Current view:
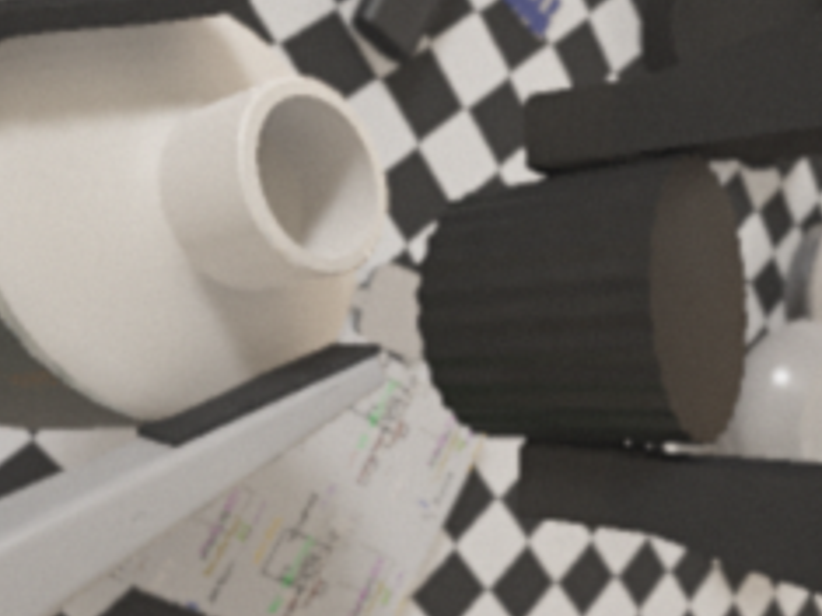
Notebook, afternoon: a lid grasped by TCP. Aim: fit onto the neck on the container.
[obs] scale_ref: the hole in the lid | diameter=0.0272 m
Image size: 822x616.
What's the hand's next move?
Tilt the lid's tail end 2° up in the image, pivoting on its leading end. Shift the lid 21.6 mm up in the image and 5.6 mm towards the camera. Then push it straight on.
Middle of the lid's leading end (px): (493, 314)
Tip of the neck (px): (321, 177)
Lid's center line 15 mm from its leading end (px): (598, 307)
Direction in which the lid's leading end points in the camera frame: [-0.84, 0.03, 0.55]
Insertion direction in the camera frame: [-0.83, 0.07, 0.56]
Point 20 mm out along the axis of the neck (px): (441, 144)
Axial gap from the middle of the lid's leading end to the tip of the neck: 18.9 mm
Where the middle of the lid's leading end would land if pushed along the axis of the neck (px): (383, 328)
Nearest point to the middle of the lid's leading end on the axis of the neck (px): (434, 146)
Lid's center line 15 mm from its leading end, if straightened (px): (598, 302)
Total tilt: 2°
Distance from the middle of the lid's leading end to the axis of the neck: 22.3 mm
